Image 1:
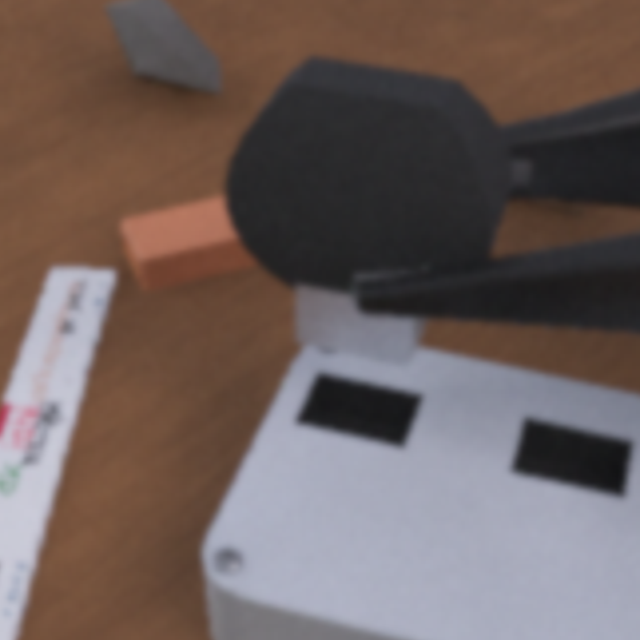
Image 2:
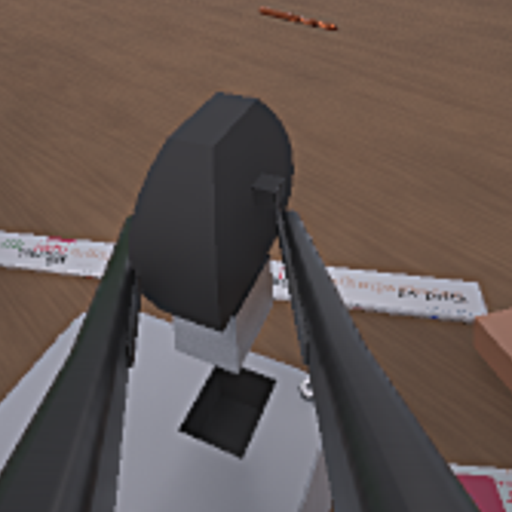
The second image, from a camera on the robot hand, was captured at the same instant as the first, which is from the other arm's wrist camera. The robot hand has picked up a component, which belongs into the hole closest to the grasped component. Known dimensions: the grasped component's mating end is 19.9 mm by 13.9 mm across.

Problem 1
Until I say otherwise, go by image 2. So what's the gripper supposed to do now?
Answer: It's lined up and straight, so guide it straight in.
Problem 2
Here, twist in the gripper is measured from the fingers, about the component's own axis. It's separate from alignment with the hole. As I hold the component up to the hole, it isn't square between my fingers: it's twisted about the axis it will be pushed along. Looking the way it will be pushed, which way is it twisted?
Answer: Clockwise
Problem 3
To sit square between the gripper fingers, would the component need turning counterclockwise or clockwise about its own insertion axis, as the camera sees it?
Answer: Counterclockwise
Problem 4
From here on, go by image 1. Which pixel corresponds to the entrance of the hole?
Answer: (359, 408)
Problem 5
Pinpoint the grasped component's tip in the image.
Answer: (363, 330)
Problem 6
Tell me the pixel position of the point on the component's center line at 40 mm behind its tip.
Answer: (373, 128)
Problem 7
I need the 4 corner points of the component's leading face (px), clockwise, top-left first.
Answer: (322, 297), (426, 318), (407, 367), (298, 343)
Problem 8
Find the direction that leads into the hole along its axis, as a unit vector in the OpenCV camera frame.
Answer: [0.01, 0.72, 0.69]
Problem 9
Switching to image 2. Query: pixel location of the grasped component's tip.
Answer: (226, 329)
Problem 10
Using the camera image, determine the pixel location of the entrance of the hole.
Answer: (229, 404)
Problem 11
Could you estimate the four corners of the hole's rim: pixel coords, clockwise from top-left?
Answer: (218, 358), (277, 379), (242, 459), (177, 430)
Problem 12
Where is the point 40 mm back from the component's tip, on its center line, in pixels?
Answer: (217, 154)
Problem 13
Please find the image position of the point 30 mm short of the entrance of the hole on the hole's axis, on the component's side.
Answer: (224, 280)
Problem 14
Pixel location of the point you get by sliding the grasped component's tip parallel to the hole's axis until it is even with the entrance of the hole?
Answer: (229, 404)
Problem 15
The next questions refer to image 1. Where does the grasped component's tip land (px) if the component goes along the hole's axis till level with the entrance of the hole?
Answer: (359, 408)
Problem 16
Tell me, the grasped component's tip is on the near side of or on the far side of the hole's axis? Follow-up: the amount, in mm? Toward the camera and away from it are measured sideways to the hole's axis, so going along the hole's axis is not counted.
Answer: 0 mm
